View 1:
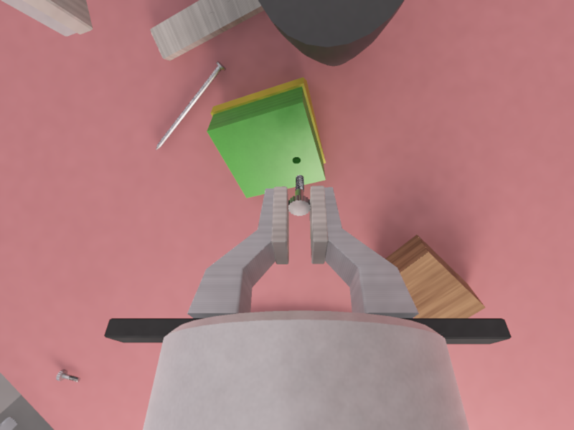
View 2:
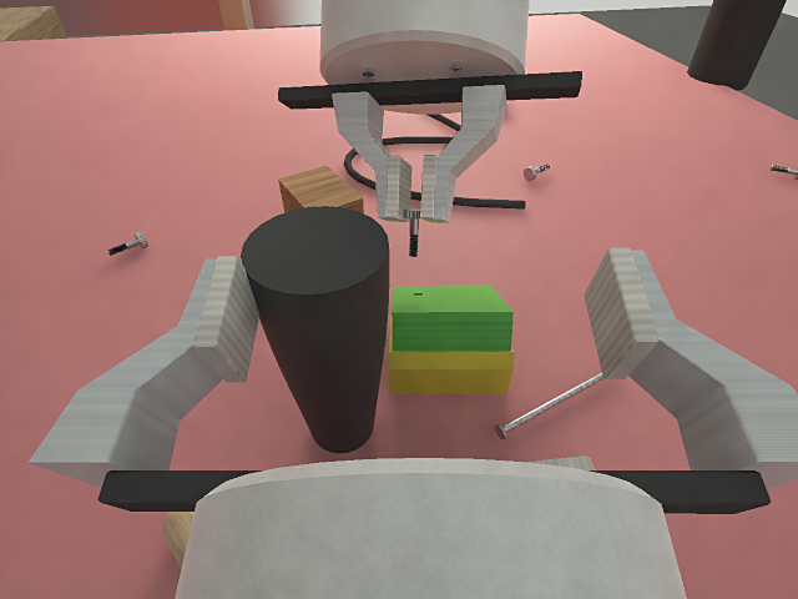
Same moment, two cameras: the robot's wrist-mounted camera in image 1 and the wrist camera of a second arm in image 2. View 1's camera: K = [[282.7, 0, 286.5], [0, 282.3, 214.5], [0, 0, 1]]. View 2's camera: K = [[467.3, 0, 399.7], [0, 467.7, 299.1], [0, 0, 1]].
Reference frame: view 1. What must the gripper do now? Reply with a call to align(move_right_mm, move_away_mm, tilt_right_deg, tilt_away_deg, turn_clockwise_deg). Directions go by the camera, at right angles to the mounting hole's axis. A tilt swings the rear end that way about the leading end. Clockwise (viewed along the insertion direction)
align(-1.5, 3.0, 1, 0, 0)

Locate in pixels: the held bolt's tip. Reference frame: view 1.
(299, 177)

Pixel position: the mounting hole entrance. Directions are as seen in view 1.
(296, 160)

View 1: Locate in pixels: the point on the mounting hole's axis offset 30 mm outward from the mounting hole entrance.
(296, 201)

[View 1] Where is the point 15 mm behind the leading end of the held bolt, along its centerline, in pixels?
(299, 200)

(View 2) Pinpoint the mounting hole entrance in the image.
(418, 294)

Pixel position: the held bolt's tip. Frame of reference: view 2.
(413, 256)

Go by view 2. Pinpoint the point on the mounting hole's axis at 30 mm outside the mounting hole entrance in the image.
(418, 227)

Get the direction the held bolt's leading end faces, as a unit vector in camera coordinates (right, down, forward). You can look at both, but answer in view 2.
[-0.02, 0.96, 0.26]

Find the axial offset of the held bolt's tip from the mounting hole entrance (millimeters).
17.6 mm

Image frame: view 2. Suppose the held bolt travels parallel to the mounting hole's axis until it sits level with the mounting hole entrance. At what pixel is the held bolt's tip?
(413, 295)

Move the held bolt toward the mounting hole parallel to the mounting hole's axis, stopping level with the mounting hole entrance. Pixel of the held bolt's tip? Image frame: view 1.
(299, 155)
